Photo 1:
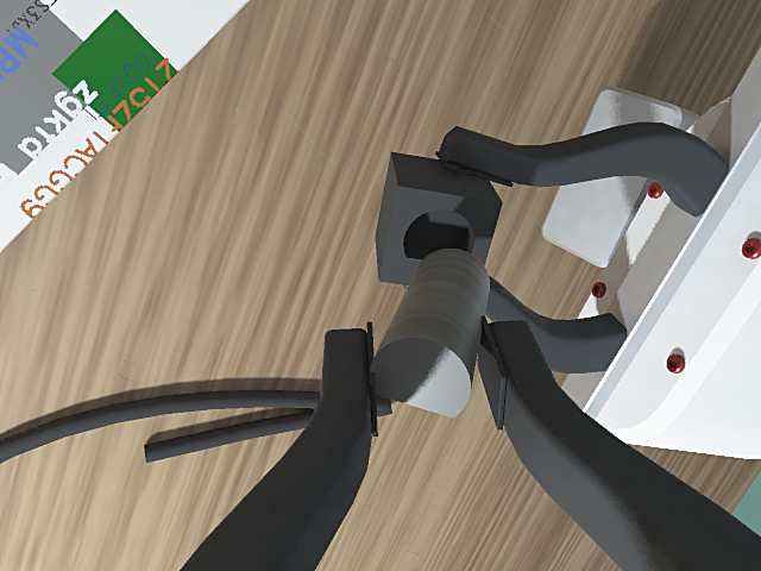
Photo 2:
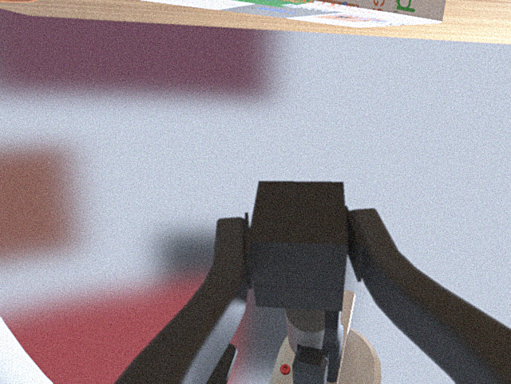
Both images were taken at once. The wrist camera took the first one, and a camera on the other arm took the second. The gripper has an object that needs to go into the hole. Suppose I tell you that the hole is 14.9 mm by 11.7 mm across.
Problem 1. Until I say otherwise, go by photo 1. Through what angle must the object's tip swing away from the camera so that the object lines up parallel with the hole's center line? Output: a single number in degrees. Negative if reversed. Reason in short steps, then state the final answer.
Tip at [451, 283]
30 mm back along its center line: [425, 365]
If it were straight, that would be at [480, 379]
The difference has a component of 24.3 px towards the camera
At about 5.41 px/mm, that's 24.3 / 5.41 = 4.5 mm
Its rear end leans asin(4.5 / 30) = 9° that way, so its tip points away from the camera
Answer: -9

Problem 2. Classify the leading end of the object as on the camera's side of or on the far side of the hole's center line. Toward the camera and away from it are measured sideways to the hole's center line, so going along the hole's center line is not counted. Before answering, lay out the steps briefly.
Photo 1: tip at [451, 283], hole at [438, 243]
Photo 2: tip at [310, 306], hole at [300, 274]
Let g be the gap along the axis, d the offset away from photo 1's camera, and s the offset to the right in photo 1
s ≈ 0.1 mm
In photo 1 it looks 8.2 mm out along the axis: 0.44 g + 0.9 d = 8.2
In photo 2 it looks 8.9 mm out along the axis: 0.63 g + 0.4 d + 0.67 s = 8.9
Solving: g = 11.9 mm, d = 3.3 mm
Answer: Far side

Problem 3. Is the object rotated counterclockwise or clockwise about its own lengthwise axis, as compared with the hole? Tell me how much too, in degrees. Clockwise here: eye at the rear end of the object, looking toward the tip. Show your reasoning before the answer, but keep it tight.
Across its tip, its midline runs from [415, 274] to [488, 293]
Matched to the hole, that would run from [415, 273] to [488, 293]
So it's rolled about 0°
Answer: 0°
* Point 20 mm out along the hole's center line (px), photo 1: [453, 290]
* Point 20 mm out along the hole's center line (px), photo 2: [300, 317]
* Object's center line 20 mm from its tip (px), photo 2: [309, 326]
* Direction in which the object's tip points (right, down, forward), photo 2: [-0.10, -0.55, -0.83]
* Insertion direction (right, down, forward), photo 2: [-0.08, -0.77, -0.64]
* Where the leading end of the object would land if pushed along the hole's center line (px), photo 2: [310, 280]
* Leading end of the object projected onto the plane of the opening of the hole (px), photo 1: [443, 256]

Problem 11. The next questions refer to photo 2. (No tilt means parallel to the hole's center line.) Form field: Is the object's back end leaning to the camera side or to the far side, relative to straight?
The back end leans 17° to the far side.

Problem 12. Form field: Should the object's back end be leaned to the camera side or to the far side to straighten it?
The back end should be leaned 17° to the camera side.
